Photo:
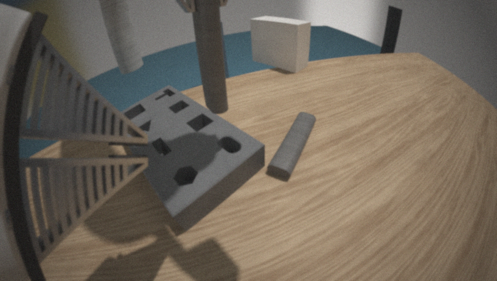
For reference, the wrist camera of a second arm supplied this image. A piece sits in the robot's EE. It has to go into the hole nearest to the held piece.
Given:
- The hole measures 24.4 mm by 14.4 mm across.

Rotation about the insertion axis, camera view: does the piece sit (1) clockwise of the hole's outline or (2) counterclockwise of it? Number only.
1

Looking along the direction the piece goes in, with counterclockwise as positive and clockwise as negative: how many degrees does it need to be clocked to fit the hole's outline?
11.3°

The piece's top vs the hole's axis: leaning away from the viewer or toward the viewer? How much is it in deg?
away, 1.4°

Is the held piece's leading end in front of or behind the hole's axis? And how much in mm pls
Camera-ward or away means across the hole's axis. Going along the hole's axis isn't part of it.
behind, 8 mm

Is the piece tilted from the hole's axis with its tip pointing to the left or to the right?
left

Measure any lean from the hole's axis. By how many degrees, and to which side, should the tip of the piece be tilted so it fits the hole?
2.6° to the right

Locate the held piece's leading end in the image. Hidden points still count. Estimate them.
(216, 106)

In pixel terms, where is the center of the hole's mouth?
(229, 143)

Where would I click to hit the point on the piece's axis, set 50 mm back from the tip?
(209, 46)

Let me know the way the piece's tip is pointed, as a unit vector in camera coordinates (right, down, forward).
[0.03, 0.74, 0.67]

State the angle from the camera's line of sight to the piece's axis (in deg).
58.4°

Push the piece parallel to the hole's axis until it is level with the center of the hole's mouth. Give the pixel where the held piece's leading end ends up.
(223, 139)
